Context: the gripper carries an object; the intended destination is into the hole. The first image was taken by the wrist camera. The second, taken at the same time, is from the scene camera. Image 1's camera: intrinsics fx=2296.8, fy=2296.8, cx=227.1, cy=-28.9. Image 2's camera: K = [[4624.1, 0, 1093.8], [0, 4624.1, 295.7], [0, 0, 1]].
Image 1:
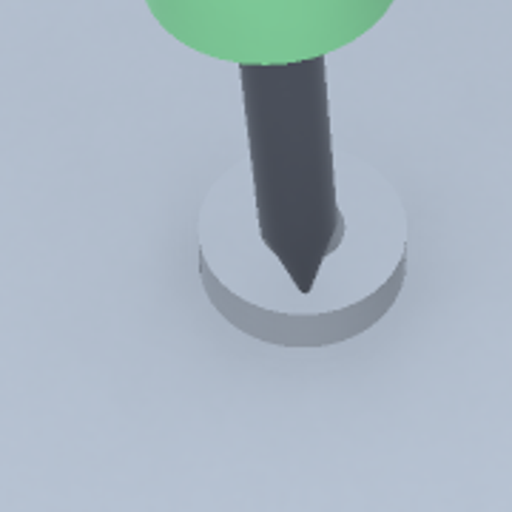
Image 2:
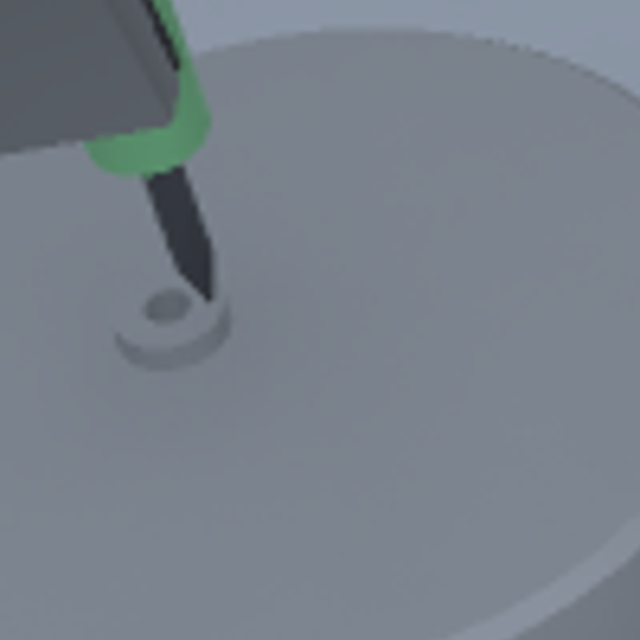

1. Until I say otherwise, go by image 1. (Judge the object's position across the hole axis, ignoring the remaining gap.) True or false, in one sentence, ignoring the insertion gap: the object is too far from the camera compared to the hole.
False, it is not too far from the camera.

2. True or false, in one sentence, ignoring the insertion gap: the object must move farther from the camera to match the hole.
True, it must move farther from the camera.

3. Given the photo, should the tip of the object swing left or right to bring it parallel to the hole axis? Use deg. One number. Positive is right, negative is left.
-3.5

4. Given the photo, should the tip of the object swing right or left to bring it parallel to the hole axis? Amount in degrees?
left, 3.5°

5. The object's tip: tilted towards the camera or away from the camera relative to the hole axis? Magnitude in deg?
towards, 1.3°

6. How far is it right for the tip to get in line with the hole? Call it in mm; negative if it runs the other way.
-0.2
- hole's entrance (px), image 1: (302, 226)
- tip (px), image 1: (305, 289)
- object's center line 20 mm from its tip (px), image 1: (282, 67)
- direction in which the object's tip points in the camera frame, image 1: [0.08, 0.69, 0.72]
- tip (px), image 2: (209, 300)
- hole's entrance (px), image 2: (167, 306)
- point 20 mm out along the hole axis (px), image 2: (127, 176)
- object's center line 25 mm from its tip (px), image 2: (154, 147)
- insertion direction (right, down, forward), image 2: [0.07, 0.69, 0.72]
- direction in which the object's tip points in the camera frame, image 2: [0.09, 0.65, 0.76]
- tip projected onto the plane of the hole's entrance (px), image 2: (210, 302)
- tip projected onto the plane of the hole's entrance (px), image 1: (305, 290)

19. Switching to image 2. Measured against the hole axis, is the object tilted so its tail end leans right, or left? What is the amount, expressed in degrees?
left, 2.3°
